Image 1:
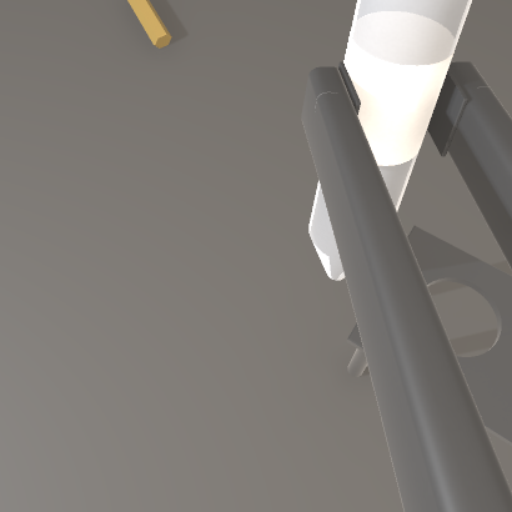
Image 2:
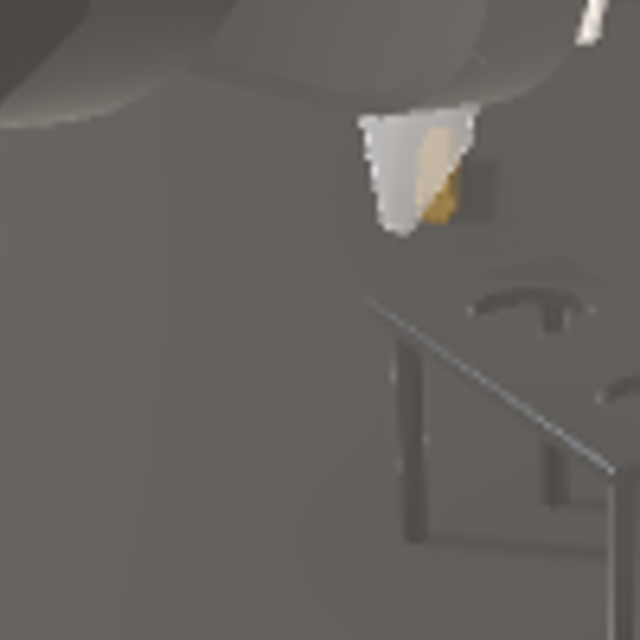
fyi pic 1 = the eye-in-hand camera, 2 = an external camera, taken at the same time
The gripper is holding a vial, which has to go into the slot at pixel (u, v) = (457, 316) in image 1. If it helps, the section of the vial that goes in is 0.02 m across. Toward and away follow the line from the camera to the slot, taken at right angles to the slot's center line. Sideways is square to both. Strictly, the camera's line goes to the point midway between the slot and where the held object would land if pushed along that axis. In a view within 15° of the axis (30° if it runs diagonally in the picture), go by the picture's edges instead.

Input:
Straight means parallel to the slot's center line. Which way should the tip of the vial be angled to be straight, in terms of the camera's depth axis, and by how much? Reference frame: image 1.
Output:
Away from the camera, 17°
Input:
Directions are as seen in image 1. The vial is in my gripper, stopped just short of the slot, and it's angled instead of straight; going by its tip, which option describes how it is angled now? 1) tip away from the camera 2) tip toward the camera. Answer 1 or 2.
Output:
2
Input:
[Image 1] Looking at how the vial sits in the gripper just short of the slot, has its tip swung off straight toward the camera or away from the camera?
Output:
Its tip has swung 17° toward the camera.
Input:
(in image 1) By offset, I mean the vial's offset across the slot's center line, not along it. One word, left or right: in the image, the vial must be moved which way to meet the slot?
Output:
right
